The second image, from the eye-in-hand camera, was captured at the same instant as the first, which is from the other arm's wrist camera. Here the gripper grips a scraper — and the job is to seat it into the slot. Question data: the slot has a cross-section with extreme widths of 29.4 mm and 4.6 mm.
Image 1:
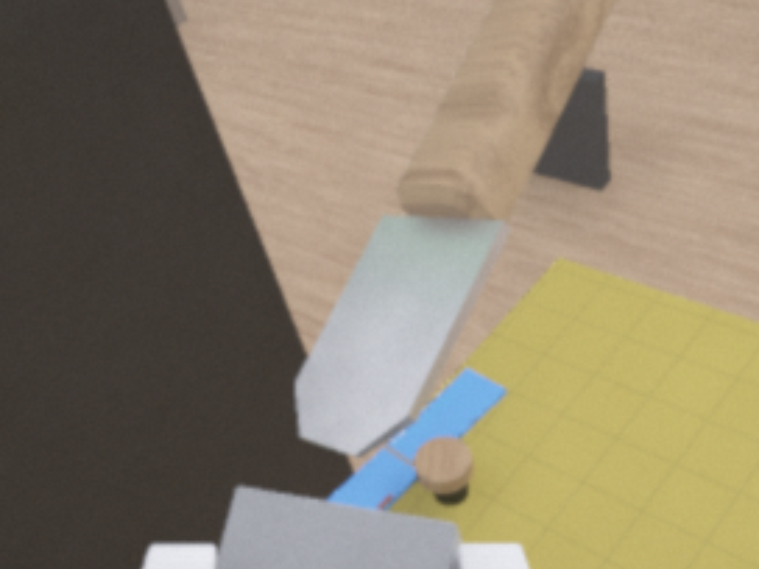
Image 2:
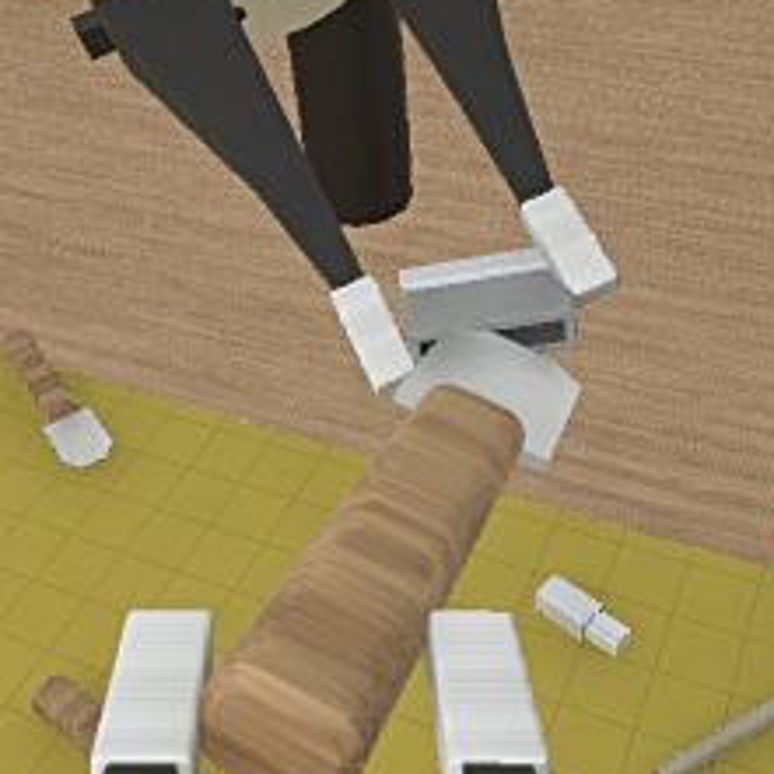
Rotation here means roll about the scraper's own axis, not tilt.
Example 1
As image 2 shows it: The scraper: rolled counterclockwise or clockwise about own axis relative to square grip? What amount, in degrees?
clockwise, 19°

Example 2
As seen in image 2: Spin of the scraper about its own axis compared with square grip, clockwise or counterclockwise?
clockwise

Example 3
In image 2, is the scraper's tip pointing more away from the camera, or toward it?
away

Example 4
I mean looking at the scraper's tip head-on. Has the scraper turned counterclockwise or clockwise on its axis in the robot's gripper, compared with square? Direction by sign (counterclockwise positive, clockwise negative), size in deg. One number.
19
